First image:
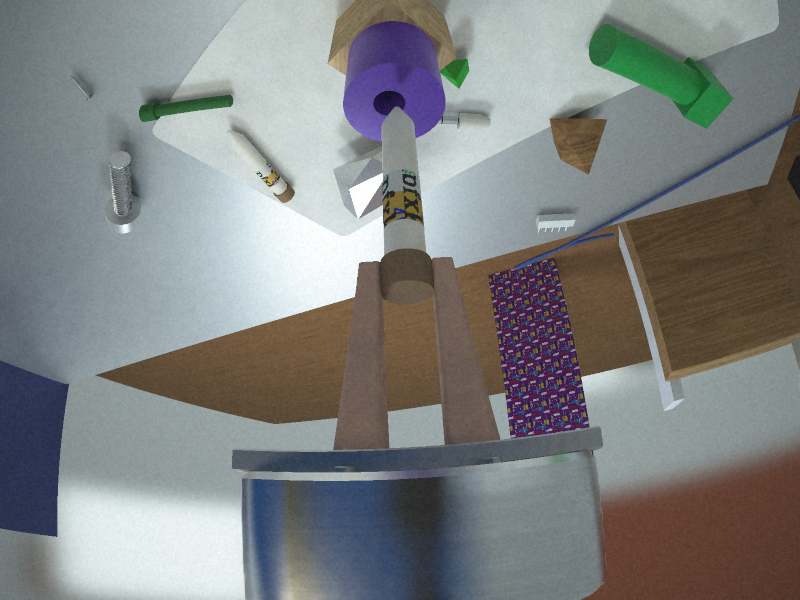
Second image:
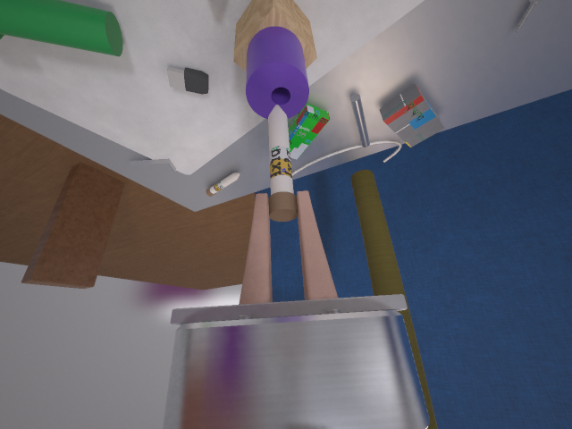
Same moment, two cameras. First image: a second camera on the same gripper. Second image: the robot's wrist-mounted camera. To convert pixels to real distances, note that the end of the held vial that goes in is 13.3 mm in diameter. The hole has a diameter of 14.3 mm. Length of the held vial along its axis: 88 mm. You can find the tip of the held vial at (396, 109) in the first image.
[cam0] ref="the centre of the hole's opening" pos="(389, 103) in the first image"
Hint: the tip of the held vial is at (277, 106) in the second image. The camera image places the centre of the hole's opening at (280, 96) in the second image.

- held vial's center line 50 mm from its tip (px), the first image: (401, 196)
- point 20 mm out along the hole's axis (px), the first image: (390, 131)
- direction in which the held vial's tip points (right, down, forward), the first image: [-0.06, -0.90, 0.44]
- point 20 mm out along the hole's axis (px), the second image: (282, 115)
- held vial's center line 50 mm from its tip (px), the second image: (280, 161)
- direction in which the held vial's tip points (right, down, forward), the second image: [-0.06, -0.90, 0.44]
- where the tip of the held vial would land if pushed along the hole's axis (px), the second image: (276, 99)
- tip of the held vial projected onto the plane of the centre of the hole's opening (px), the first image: (396, 99)
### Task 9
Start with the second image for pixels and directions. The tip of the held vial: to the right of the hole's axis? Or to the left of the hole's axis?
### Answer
left
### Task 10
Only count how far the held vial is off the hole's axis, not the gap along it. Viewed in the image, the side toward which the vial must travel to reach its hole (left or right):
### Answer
Right
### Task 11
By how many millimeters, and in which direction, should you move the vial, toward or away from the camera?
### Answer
2.2 mm toward the camera
